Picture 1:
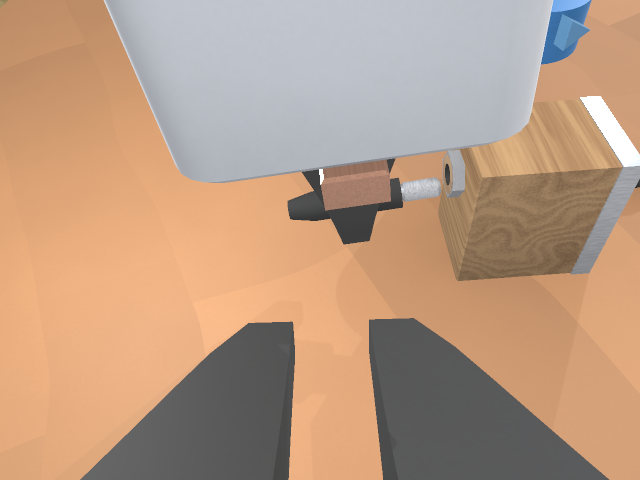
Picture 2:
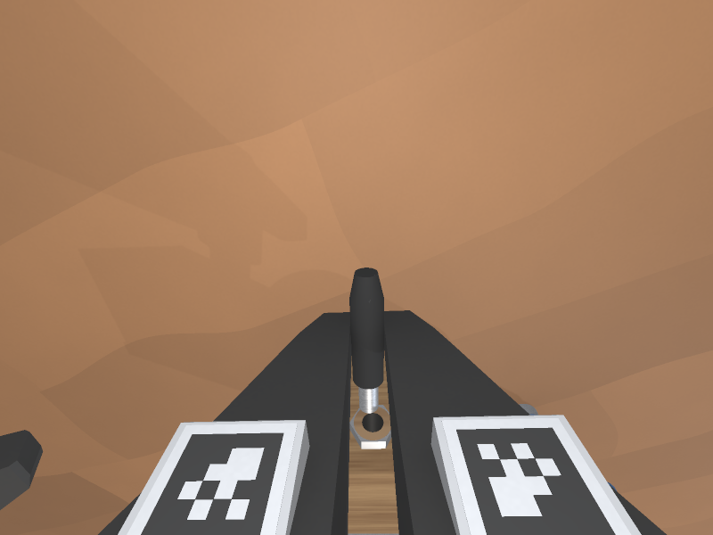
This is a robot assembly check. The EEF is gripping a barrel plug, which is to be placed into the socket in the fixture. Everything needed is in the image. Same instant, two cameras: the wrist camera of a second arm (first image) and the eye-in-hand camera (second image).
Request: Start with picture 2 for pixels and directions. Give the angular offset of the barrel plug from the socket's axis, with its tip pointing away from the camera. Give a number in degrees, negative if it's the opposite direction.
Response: -6.8
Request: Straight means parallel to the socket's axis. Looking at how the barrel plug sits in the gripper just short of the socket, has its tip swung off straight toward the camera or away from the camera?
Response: Its tip has swung 6.8° toward the camera.
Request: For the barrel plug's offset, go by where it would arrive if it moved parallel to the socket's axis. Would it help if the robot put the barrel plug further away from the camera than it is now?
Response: No
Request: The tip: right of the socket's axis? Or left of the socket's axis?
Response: left
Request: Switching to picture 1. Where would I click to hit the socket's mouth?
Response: x=447, y=174
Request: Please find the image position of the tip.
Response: x=439, y=186
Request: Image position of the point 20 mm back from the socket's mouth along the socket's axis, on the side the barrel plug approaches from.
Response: x=375, y=179
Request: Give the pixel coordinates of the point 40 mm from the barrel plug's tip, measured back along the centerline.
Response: x=299, y=208
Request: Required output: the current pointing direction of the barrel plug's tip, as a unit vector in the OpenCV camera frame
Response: [0.98, -0.15, -0.10]
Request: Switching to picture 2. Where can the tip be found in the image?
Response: x=368, y=407
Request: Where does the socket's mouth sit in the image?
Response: x=372, y=422
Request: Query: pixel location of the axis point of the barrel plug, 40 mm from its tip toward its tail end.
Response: x=366, y=283
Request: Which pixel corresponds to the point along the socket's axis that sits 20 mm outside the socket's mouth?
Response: x=371, y=372
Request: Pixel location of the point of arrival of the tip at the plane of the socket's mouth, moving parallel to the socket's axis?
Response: x=369, y=411
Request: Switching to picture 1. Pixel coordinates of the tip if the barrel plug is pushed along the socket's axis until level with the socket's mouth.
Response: x=446, y=185
